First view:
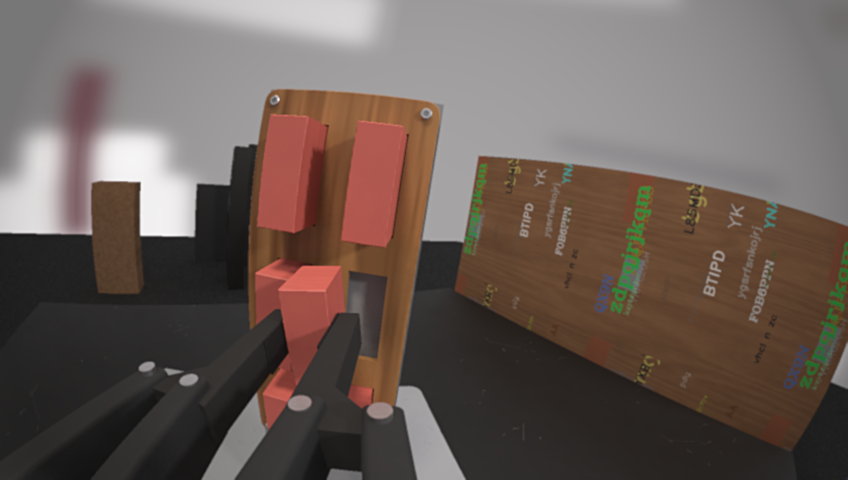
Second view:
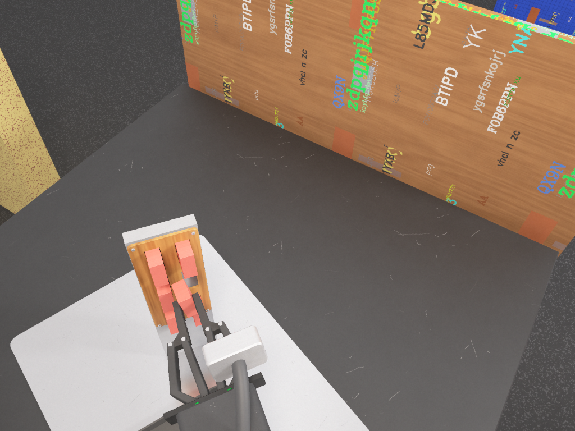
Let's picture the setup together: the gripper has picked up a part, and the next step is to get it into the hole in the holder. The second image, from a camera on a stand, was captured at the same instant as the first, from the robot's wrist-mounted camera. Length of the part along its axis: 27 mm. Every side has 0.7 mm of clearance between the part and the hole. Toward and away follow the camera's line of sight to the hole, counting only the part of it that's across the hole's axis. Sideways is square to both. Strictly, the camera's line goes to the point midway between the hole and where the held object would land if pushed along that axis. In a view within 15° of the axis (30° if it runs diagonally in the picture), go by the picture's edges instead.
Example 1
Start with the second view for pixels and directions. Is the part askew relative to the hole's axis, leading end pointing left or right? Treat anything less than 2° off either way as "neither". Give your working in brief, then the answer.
Leading end at (182,289)
20 mm back along its center line: (187,303)
If it were straight, that would be at (186,303)
The difference has a component of 1.4 px right
At about 0.9 px/mm, that's 1.4 / 0.9 = 1.6 mm
Its tail end leans asin(1.6 / 20) = 5° that way, so its leading end points left
Final answer: Left
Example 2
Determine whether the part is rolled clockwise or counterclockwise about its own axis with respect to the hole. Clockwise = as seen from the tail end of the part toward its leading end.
Counterclockwise
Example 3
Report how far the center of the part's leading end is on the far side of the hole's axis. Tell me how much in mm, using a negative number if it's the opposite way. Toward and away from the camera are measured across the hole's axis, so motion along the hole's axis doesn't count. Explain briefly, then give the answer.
The second view: leading end at (182,289), hole at (190,279)
The first view: leading end at (326,315), hole at (363,319)
Let g be the gap along the axis, d the offset away from the second view's camera, and s the offset to the right in the second view
s ≈ -12.5 mm
In the second view it looks 8.2 mm out along the axis: 0.84 g + 0.54 d + 0.01 s = 8.2
In the first view it looks 4.6 mm out along the axis: 0.46 g + 0.85 d - 0.27 s = 4.6
Solving: g = 13.8 mm, d = -6.0 mm
Final answer: -6.0
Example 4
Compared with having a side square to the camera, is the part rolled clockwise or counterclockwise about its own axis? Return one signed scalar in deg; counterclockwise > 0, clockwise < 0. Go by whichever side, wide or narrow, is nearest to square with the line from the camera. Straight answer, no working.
5
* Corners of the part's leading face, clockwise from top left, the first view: (302,265), (341,265), (350,359), (315,357)
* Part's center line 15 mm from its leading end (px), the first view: (317,332)
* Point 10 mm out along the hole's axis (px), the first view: (358,329)
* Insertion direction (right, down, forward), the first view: [0.00, -0.18, 0.98]
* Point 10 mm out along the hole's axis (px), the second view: (192,286)
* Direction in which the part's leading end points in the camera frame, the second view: [-0.43, -0.71, 0.56]
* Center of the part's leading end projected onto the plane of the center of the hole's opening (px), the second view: (179,280)
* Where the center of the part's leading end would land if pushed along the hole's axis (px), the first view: (335,302)
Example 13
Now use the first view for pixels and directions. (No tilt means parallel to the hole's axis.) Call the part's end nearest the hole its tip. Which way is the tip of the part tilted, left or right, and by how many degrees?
Left, 4 degrees
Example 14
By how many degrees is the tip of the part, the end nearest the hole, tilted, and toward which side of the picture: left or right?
4° to the left
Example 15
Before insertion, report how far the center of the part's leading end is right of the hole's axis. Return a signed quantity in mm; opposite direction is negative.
-13.8
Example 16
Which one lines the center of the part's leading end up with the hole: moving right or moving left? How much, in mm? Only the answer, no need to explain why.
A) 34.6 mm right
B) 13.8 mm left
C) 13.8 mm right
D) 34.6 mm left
C
